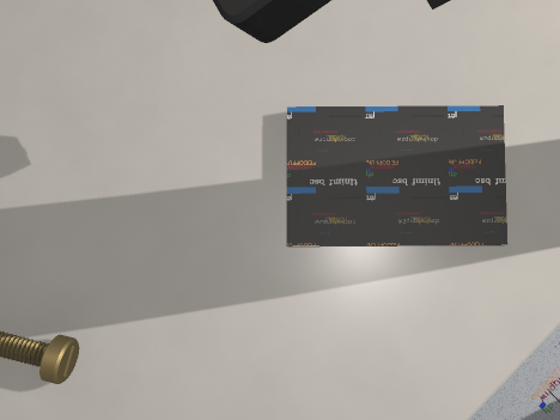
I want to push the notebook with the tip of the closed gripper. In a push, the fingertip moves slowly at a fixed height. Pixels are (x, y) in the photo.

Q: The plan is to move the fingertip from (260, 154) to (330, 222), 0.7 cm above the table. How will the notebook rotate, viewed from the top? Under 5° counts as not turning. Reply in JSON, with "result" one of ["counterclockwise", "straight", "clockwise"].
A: {"result": "counterclockwise"}
